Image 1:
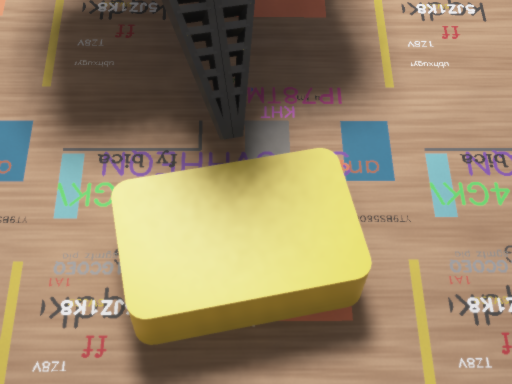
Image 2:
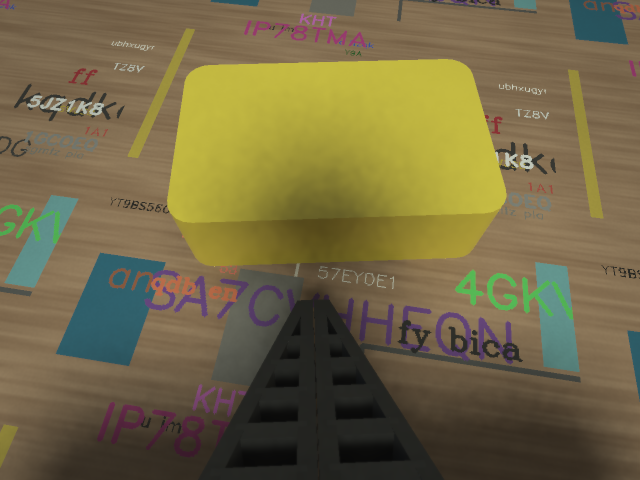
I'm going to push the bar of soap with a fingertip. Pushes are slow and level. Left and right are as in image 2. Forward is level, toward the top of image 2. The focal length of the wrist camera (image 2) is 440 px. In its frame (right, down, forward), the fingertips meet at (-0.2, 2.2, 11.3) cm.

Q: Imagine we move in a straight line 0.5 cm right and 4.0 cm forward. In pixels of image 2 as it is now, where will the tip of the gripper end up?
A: (330, 196)

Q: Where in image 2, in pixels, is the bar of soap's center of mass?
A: (332, 160)

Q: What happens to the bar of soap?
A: It slides along with almost no turn.

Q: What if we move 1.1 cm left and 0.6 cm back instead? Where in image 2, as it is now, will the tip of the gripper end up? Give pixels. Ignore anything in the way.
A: (270, 350)
